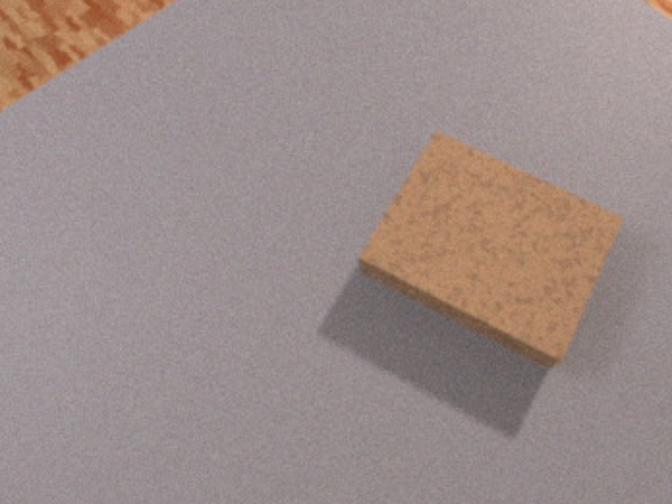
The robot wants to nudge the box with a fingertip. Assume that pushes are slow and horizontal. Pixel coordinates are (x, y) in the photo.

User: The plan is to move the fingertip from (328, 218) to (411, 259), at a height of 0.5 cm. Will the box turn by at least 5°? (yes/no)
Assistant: yes
